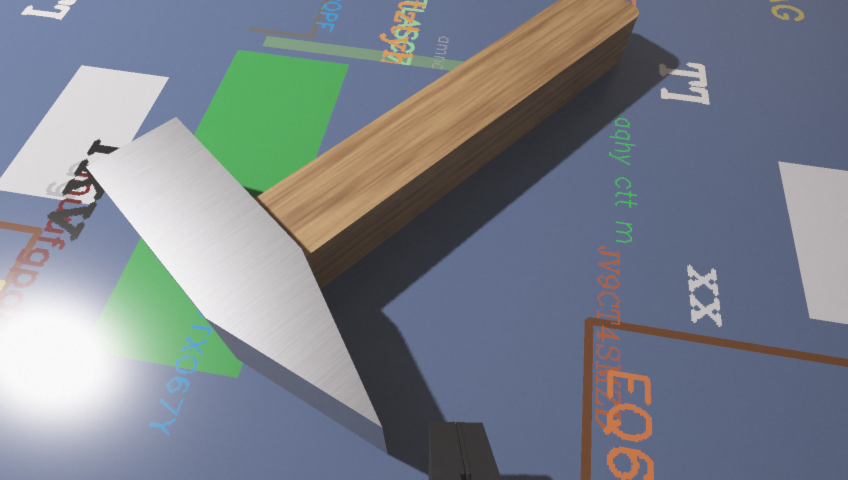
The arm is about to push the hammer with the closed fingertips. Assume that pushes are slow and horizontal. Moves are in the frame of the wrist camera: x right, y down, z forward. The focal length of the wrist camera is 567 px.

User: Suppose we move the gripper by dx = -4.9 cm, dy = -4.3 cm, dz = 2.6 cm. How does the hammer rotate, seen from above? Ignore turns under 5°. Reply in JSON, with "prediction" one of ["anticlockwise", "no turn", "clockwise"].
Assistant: {"prediction": "clockwise"}

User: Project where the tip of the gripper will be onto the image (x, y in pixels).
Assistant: (287, 288)

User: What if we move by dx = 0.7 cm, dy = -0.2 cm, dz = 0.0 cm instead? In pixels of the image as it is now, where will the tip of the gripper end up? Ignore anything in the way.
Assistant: (483, 453)
